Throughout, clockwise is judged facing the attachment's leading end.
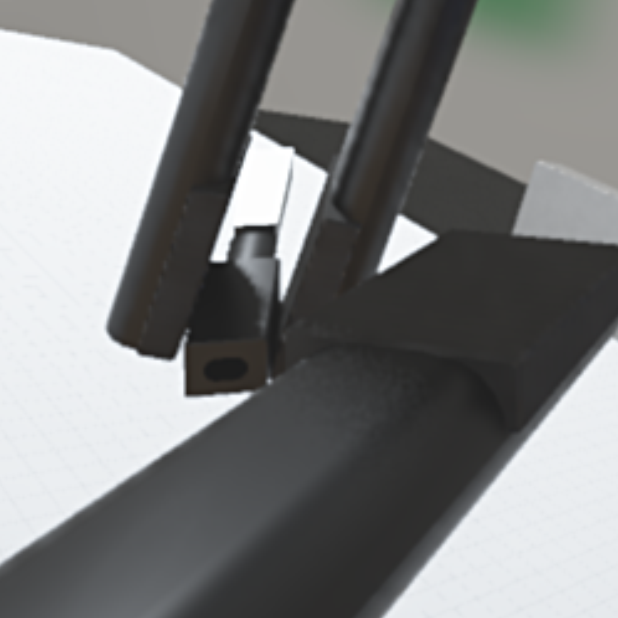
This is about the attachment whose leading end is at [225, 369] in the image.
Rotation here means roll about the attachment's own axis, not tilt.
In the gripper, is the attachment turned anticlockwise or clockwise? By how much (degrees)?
Anticlockwise, 16.8°
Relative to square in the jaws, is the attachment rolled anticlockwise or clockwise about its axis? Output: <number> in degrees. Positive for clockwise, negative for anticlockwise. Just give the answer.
-16.8
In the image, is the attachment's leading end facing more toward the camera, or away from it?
Toward
